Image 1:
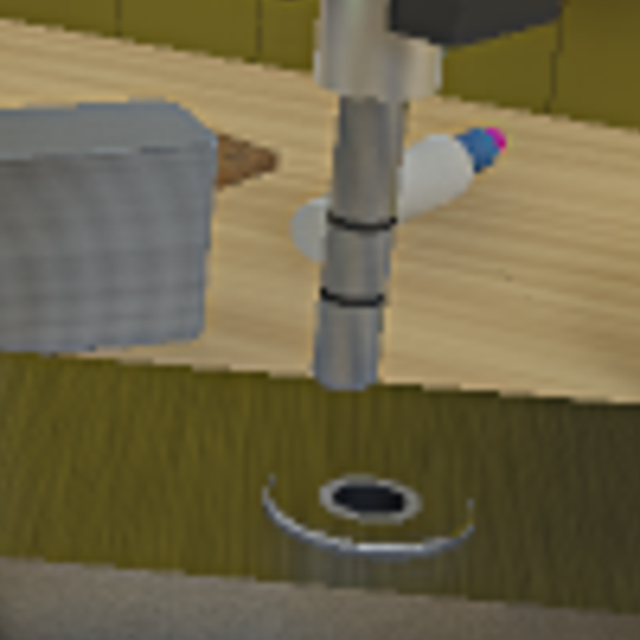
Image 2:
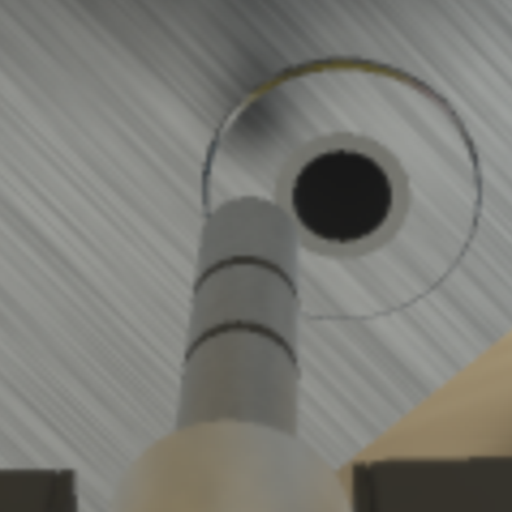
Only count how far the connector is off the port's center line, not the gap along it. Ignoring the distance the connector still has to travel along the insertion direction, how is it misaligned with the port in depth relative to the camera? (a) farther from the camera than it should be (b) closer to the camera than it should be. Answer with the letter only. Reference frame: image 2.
b
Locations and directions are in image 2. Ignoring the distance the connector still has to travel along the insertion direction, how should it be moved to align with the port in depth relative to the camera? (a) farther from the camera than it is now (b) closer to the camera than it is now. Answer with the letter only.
a
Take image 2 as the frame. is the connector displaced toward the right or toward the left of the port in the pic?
toward the left
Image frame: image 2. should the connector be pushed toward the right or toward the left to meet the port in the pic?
toward the right
